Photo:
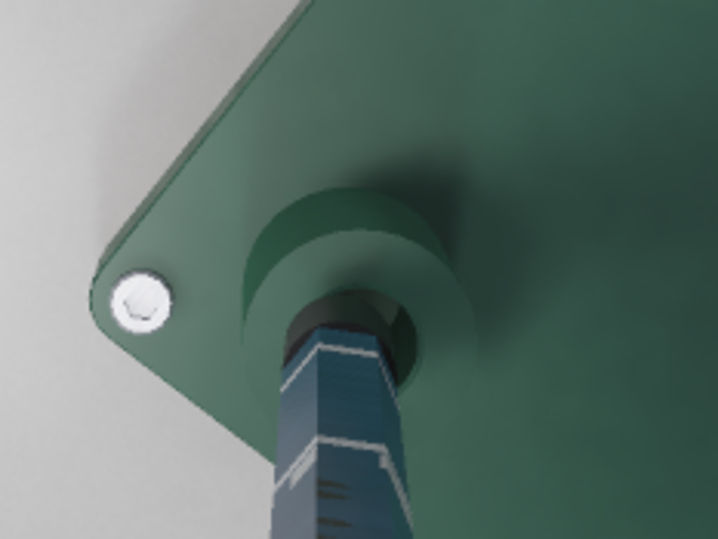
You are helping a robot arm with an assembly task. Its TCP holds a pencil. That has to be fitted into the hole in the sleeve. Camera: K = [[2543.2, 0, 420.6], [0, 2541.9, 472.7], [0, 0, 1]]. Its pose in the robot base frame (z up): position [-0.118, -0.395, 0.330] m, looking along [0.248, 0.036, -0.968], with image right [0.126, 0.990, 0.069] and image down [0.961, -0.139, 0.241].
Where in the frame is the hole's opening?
(360, 346)
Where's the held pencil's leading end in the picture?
(338, 346)
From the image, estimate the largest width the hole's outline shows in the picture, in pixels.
116 px
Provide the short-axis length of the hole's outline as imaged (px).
113 px
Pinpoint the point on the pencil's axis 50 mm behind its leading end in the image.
(342, 496)
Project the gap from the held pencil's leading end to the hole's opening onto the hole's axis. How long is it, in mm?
Can't tell exactly from nearly end-on: roughly 5 to 30 mm. A side view would settle it.
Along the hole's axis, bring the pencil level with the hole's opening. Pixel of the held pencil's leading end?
(335, 328)
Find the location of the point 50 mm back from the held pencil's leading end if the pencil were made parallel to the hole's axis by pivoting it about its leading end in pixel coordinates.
(365, 479)
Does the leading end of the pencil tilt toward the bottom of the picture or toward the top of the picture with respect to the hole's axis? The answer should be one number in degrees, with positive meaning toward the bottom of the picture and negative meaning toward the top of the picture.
-1
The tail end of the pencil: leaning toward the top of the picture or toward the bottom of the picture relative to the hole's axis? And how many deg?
Down, 1°
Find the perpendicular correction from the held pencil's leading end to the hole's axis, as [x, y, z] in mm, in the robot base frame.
[2.0, 2.1, 0.0]
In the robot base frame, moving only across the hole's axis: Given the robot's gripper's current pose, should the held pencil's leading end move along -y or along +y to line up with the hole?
+y
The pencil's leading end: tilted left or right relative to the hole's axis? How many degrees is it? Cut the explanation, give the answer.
Right, 2°
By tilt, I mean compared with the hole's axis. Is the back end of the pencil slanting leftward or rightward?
It slants leftward.
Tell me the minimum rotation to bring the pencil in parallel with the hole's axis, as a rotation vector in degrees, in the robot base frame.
[-2, -1, 0]
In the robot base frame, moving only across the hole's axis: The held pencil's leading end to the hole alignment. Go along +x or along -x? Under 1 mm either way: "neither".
+x
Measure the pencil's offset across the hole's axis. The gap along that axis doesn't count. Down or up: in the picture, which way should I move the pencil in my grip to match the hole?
down
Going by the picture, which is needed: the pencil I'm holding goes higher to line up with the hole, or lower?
lower
